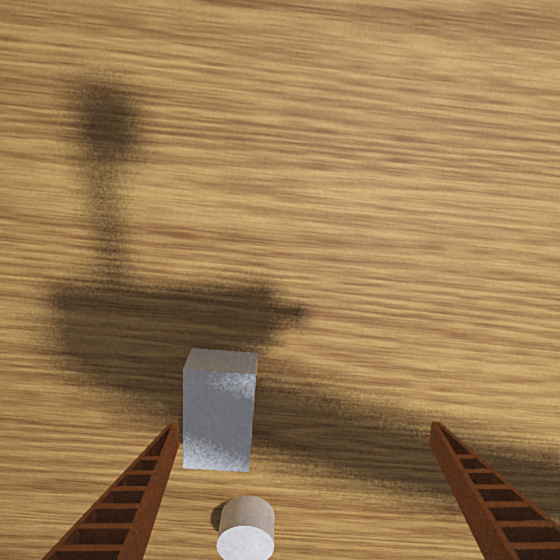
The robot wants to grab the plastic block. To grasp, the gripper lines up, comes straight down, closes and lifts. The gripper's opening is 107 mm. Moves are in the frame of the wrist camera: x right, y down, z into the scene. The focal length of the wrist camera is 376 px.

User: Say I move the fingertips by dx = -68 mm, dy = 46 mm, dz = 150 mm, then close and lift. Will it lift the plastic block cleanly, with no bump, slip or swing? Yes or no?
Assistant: Yes

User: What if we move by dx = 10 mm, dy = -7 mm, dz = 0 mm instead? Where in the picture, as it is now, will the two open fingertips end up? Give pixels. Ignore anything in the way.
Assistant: (202, 417) and (454, 416)

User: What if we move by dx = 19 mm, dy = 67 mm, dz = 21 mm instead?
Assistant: (230, 556) and (453, 554)

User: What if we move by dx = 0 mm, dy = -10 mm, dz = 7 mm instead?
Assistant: (182, 404) and (424, 403)

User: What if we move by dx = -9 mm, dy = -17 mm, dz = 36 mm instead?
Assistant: (179, 372) and (385, 371)

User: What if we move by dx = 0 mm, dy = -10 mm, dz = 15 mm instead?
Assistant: (187, 399) and (417, 398)

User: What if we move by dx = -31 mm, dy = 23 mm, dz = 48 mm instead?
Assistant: (146, 438) and (339, 437)

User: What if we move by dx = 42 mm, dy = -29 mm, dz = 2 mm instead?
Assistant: (276, 363) and (524, 362)
